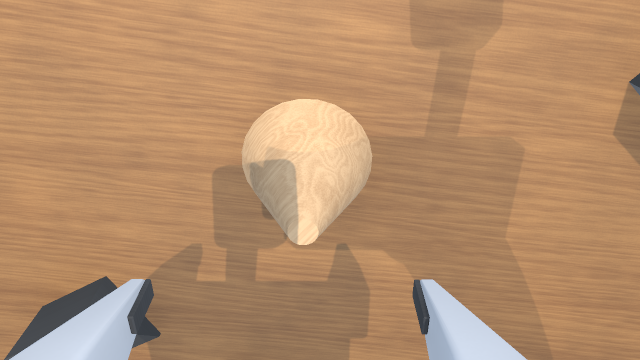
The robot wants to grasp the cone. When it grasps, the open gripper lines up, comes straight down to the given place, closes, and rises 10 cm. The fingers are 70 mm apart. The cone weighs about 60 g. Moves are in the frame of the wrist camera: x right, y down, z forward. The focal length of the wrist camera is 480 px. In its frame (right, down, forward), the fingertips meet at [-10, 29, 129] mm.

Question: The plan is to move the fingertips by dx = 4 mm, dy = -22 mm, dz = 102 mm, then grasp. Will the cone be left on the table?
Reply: No.

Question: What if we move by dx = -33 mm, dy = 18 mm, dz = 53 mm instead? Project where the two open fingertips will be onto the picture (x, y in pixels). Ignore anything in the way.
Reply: [115, 303] and [299, 304]

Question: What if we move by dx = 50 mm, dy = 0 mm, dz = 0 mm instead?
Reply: [337, 286] and [597, 287]

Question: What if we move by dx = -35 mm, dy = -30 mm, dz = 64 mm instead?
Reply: [120, 177] and [294, 177]

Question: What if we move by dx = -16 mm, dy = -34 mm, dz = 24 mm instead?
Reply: [130, 162] and [349, 162]

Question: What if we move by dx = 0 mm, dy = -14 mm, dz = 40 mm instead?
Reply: [192, 222] and [390, 222]
